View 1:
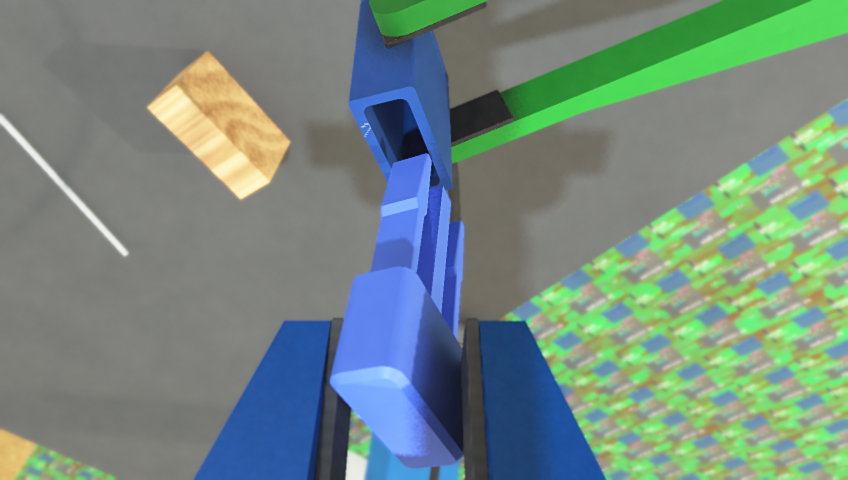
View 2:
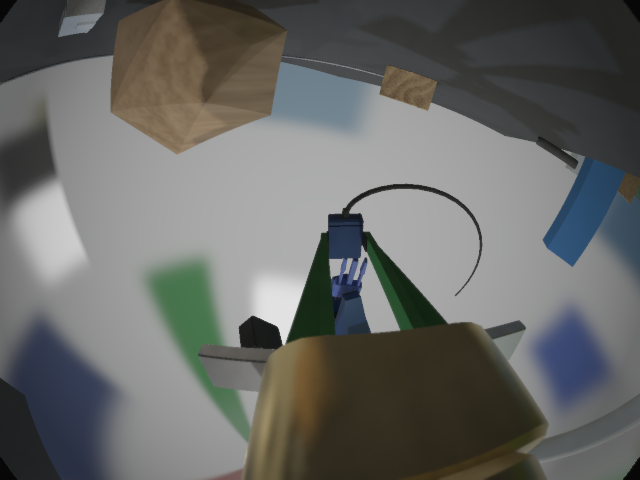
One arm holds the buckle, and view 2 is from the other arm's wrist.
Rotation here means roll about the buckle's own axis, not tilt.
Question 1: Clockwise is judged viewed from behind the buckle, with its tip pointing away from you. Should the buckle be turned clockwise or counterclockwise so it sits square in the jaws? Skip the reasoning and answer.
Clockwise
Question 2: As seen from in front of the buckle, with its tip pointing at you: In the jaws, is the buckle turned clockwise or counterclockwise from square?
Clockwise
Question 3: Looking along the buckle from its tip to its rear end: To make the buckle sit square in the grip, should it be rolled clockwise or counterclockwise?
Counterclockwise
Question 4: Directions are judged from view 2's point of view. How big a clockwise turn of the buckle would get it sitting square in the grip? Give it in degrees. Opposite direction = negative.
-23
